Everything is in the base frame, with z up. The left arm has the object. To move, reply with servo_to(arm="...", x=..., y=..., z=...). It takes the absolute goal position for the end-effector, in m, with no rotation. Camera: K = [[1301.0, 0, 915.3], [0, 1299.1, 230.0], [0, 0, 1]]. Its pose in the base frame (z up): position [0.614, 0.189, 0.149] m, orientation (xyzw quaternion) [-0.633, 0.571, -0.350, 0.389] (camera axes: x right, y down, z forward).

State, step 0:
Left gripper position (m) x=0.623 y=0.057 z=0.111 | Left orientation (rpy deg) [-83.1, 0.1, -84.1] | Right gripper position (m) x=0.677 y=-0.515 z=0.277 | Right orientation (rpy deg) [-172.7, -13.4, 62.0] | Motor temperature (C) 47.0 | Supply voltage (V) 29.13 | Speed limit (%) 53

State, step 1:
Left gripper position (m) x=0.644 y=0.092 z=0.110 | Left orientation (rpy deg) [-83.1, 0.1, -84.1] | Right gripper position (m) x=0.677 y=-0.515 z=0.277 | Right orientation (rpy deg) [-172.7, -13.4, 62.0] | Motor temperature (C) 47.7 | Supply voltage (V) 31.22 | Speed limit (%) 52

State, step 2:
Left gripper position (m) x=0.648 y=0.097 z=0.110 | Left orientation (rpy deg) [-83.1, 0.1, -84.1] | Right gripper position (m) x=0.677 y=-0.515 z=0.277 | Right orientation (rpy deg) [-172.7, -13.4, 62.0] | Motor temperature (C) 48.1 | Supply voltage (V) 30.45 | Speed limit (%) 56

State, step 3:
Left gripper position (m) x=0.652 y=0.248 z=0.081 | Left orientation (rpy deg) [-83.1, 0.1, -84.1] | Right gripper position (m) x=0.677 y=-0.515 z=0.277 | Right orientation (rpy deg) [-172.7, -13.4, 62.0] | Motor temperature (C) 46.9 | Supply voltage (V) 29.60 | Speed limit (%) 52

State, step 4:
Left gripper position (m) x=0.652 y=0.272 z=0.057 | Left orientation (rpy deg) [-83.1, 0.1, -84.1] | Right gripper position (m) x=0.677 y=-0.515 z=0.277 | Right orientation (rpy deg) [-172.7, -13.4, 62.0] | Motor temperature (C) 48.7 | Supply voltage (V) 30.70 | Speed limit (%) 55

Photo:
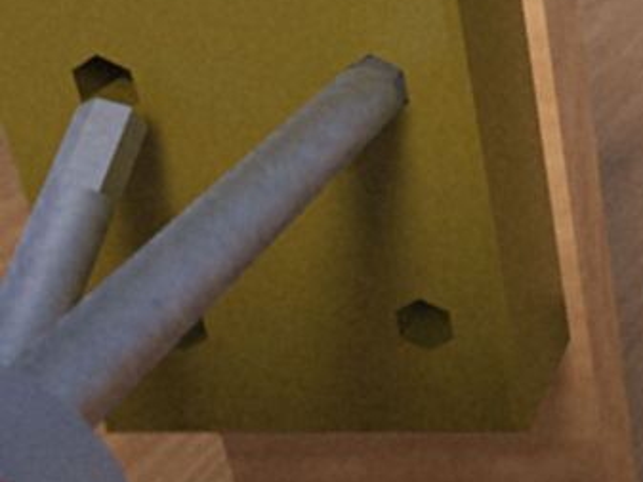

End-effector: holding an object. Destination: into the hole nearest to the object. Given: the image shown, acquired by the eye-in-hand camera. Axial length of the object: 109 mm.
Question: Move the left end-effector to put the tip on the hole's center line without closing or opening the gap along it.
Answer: servo_to(arm="left", x=0.652, y=0.274, z=0.059)
